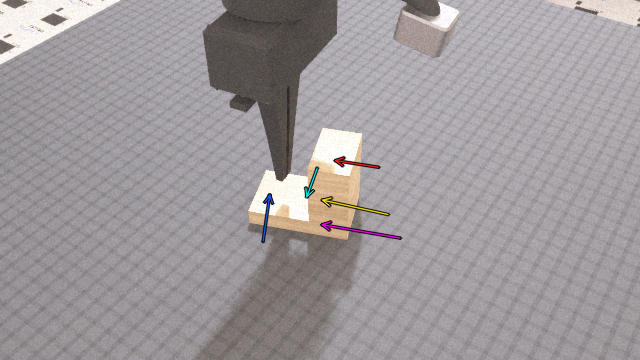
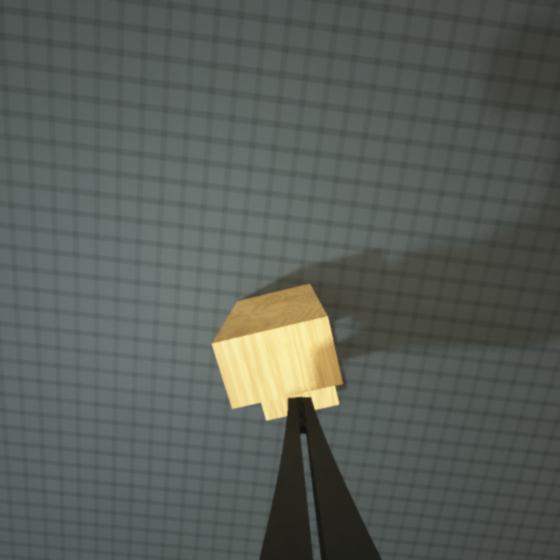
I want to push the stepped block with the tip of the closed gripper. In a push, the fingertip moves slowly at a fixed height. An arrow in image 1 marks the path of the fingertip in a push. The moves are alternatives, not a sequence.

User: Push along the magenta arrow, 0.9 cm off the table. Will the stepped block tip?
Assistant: No

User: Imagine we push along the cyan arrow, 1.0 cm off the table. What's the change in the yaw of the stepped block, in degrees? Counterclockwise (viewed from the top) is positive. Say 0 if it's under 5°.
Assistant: 25

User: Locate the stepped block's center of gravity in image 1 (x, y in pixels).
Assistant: [323, 188]
